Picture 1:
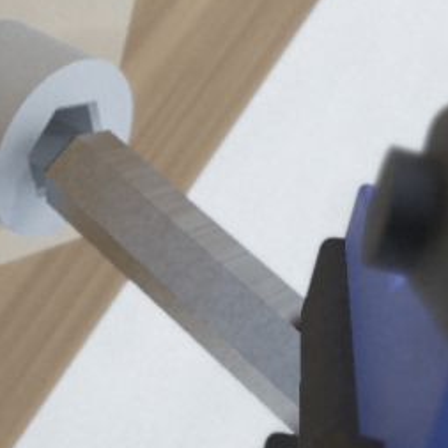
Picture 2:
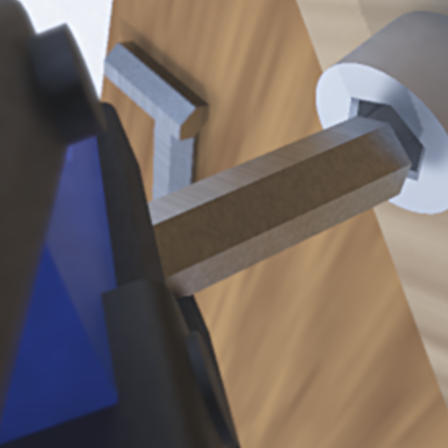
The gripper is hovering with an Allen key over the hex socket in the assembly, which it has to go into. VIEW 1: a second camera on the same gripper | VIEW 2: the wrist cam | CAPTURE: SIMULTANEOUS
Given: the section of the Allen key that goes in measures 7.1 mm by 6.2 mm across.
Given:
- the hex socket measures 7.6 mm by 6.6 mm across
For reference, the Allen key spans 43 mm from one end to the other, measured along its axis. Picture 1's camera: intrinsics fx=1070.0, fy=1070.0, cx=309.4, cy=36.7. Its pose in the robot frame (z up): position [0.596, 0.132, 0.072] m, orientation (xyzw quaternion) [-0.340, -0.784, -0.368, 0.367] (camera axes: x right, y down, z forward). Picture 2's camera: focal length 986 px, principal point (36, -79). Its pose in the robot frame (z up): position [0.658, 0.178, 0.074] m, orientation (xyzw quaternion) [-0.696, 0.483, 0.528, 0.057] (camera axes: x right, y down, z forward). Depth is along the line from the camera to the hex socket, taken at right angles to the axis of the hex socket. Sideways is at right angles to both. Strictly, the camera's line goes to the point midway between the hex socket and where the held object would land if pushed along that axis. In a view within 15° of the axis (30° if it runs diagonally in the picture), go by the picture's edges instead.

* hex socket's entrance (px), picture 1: (67, 148)
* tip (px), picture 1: (73, 162)
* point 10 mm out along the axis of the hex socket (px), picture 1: (165, 199)
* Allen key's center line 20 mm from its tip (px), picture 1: (265, 333)
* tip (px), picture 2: (381, 152)
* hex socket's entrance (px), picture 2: (384, 138)
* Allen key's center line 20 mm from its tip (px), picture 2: (196, 235)
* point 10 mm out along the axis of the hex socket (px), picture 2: (306, 202)
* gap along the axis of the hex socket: 2 mm
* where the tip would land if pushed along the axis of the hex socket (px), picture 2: (396, 140)
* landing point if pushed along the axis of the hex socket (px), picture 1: (55, 152)

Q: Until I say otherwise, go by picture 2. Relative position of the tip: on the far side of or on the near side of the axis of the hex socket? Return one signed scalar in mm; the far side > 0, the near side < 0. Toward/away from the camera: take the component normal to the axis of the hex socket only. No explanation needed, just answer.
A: -1

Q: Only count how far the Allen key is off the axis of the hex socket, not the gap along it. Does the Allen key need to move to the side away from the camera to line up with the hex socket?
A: Yes

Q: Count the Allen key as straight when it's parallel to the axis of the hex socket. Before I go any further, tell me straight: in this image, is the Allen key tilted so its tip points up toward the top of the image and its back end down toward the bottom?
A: No

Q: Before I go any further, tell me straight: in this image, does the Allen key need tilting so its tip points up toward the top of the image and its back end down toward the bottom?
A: Yes

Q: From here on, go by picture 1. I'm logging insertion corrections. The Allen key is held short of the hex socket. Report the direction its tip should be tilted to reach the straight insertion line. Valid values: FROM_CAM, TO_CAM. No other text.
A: FROM_CAM

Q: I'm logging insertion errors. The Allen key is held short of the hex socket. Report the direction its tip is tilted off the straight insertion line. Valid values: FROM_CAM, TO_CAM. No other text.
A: TO_CAM

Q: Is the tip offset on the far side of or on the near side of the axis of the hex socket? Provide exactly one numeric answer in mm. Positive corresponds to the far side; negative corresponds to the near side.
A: -1

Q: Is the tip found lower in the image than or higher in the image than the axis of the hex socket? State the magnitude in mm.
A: lower, 1 mm

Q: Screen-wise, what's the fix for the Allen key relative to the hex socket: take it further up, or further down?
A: Take it further up on the screen.

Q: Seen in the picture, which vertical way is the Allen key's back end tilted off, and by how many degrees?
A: Down, 12°

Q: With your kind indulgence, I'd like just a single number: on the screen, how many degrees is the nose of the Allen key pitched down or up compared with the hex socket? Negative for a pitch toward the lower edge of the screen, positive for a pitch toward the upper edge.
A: +12°
